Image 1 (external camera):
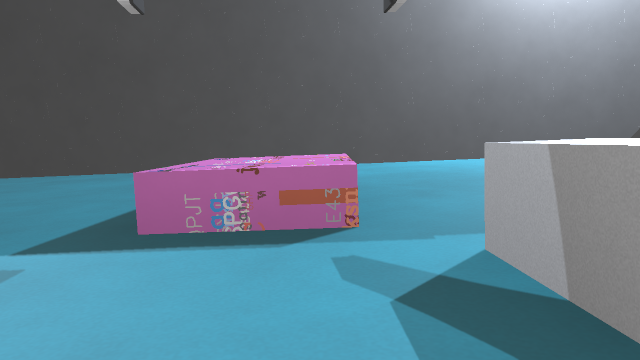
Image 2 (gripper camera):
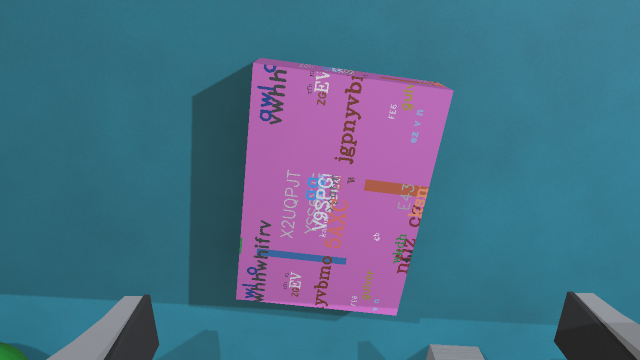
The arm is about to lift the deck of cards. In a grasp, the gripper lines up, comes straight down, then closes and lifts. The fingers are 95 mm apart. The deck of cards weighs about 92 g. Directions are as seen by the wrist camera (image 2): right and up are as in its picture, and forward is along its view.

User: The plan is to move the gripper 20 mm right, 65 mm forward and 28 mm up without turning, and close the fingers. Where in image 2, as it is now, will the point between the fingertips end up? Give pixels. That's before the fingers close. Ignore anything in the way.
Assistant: [393, 191]

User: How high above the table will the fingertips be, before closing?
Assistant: 6 mm

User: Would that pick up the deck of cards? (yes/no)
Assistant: no

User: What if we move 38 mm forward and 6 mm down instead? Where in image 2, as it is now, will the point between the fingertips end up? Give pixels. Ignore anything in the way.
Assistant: [347, 295]
